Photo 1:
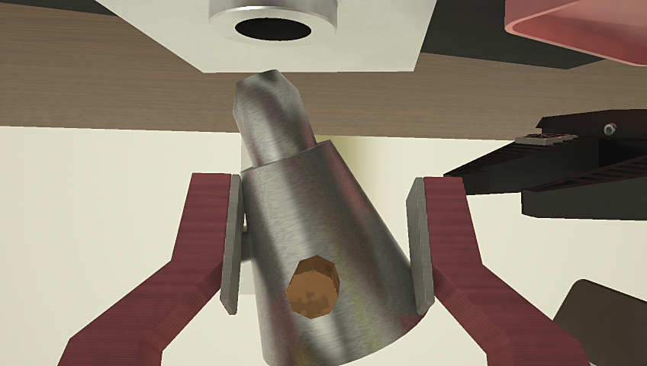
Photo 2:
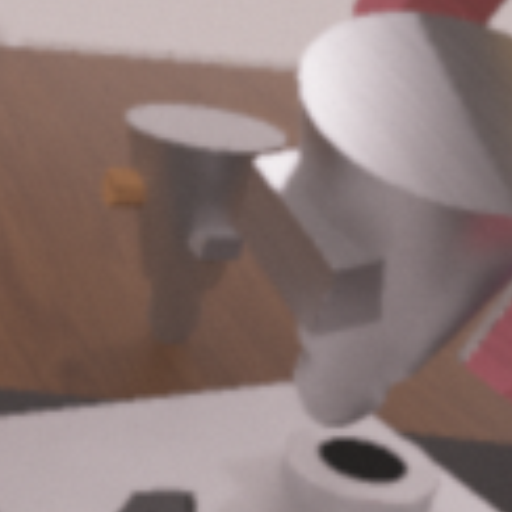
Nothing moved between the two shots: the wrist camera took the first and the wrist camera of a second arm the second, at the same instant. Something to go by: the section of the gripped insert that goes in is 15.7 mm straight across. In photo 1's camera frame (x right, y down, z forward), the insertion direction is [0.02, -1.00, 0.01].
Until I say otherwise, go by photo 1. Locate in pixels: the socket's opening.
(273, 30)

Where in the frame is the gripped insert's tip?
(256, 76)

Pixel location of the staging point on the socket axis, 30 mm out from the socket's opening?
(271, 170)

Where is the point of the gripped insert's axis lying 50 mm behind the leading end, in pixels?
(330, 278)

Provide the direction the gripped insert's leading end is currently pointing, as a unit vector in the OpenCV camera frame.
[-0.34, -0.93, -0.12]

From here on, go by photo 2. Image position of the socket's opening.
(362, 459)

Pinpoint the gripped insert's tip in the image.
(329, 406)

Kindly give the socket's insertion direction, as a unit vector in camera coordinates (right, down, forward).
[-0.13, 0.85, 0.51]

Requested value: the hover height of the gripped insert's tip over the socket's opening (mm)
8.7 mm

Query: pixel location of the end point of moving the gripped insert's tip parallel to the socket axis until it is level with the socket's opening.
(318, 449)

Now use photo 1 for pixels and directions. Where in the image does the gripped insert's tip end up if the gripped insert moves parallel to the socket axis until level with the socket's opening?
(257, 38)

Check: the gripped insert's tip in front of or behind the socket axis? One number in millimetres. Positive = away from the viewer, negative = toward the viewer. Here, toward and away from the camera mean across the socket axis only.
7.0

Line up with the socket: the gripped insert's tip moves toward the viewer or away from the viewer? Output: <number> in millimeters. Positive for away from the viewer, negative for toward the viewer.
-7.0

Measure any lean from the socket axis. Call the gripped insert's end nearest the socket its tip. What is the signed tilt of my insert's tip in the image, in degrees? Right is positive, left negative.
-21.3°

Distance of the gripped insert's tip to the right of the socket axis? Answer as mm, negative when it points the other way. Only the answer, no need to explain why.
-3.5

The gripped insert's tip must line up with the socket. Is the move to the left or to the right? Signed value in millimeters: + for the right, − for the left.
3.5

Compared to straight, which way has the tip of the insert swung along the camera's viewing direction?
Toward the camera
